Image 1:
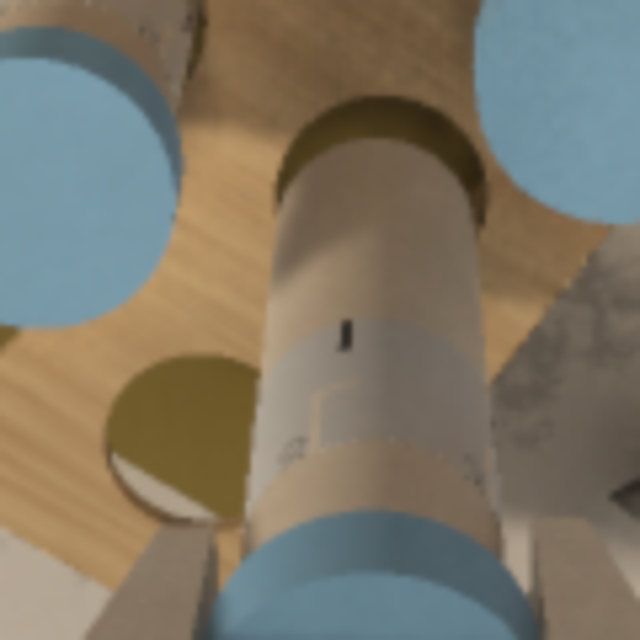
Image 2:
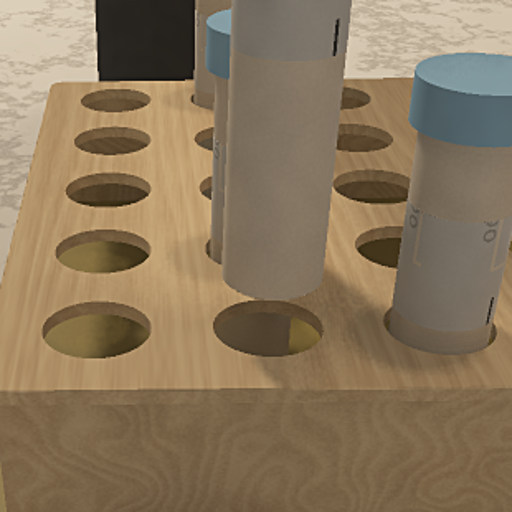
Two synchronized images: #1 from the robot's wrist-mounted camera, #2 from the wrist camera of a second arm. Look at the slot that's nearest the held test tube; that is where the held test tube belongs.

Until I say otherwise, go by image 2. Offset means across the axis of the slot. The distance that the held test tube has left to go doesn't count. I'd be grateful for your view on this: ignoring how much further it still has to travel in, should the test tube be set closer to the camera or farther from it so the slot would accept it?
closer
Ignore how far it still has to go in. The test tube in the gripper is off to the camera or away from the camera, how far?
Away from the camera, 1 mm.
